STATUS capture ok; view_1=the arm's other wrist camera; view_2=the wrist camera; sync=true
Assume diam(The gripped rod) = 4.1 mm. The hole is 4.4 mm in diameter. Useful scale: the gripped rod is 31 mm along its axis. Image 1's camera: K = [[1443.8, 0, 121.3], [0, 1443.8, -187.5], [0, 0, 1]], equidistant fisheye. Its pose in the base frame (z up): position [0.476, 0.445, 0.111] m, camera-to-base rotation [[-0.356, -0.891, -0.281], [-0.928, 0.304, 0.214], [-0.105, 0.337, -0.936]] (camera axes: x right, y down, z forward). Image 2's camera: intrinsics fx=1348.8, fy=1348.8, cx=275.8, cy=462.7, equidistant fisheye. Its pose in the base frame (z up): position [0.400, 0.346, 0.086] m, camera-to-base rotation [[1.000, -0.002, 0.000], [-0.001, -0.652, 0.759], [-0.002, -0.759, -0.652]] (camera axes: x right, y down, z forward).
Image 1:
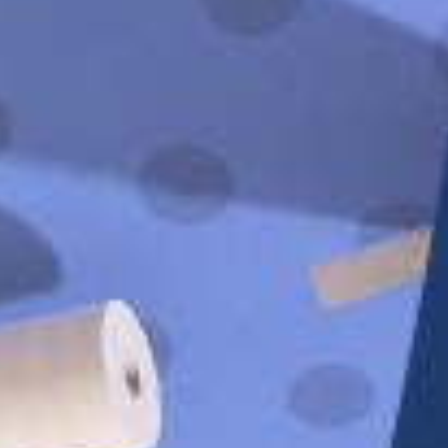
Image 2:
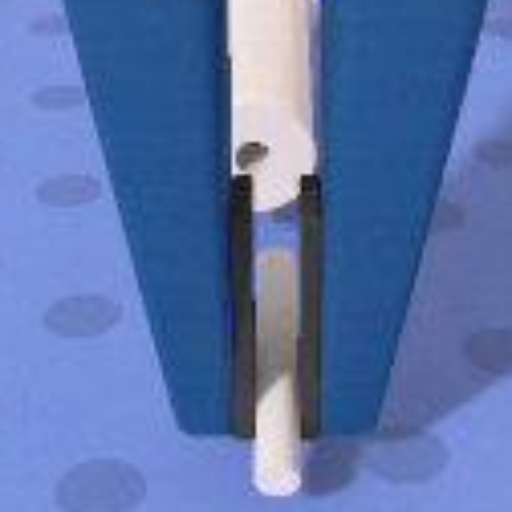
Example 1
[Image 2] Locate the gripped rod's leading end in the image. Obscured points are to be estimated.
(276, 261)
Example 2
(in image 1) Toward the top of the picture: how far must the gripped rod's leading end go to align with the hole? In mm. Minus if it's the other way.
-3.8
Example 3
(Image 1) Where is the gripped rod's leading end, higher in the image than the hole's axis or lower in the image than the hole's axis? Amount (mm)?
Higher, 3.8 mm
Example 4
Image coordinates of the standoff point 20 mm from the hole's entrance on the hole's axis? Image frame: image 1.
(348, 325)
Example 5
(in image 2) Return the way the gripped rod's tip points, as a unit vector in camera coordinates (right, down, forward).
[0.00, -0.75, 0.66]
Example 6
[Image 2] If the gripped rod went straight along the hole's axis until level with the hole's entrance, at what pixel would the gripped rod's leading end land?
(275, 180)
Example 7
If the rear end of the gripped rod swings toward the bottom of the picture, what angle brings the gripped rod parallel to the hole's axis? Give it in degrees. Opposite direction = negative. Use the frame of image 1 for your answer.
+5
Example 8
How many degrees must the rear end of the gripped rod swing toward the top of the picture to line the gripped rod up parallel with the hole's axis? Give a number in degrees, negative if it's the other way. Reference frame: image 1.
-5
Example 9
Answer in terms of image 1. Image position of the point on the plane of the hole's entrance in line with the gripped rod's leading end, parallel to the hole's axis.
(125, 334)
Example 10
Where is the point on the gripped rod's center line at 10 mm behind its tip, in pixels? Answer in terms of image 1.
(425, 250)
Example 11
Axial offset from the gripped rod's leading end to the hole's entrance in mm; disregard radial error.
18.0 mm
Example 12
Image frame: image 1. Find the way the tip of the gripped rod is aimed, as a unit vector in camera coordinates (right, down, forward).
[-0.93, 0.35, 0.08]
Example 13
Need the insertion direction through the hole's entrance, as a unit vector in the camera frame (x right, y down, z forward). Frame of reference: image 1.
[-0.93, 0.30, 0.21]
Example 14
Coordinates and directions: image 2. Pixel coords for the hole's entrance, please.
(253, 158)
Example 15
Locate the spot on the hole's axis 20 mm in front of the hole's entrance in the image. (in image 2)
(250, 248)
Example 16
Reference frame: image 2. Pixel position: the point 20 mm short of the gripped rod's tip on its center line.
(276, 397)
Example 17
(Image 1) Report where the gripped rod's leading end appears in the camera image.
(317, 288)
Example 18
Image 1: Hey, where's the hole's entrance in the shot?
(132, 375)
